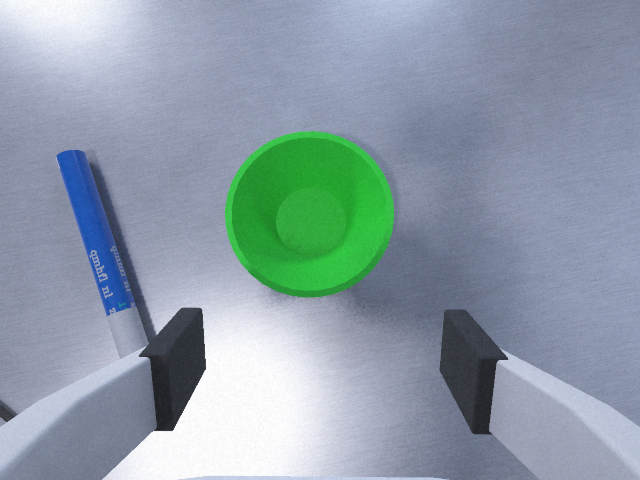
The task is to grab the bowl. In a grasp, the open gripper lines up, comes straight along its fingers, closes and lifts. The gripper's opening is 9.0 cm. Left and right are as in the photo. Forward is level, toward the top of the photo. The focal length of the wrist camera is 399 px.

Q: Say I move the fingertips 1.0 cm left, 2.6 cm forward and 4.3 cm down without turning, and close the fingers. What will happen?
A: The fingers miss it, and close on air.
